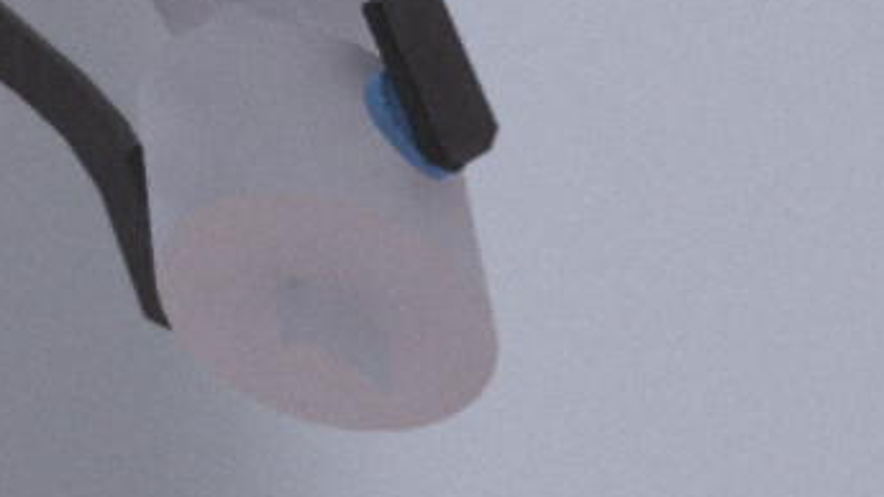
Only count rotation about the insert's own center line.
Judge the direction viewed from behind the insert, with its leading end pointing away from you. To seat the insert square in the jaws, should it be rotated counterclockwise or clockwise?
counterclockwise
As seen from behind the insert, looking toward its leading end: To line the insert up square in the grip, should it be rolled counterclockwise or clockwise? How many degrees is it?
counterclockwise, 5 degrees
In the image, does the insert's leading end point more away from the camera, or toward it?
toward
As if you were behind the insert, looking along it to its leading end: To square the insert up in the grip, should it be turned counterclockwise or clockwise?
counterclockwise
